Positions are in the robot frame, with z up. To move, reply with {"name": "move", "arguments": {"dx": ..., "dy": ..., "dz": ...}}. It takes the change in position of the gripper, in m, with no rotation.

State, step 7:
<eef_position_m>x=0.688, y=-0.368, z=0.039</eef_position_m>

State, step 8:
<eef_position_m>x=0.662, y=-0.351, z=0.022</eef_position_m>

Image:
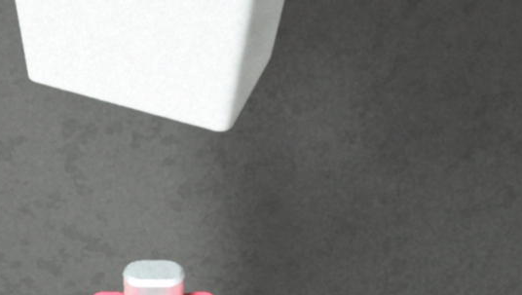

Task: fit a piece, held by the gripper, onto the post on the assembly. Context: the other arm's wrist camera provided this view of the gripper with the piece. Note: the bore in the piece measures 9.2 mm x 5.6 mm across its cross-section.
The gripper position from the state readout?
x=0.662, y=-0.351, z=0.022
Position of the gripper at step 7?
x=0.688, y=-0.368, z=0.039
